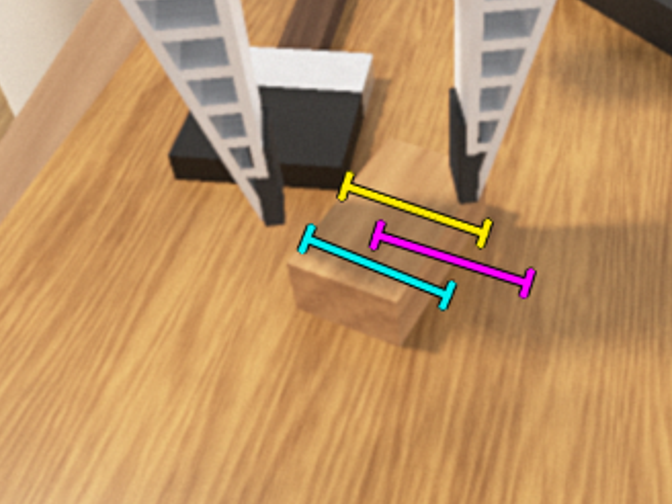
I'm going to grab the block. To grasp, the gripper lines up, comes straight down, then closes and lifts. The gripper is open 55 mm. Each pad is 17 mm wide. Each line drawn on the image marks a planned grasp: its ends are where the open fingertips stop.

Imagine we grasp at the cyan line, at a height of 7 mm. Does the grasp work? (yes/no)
yes
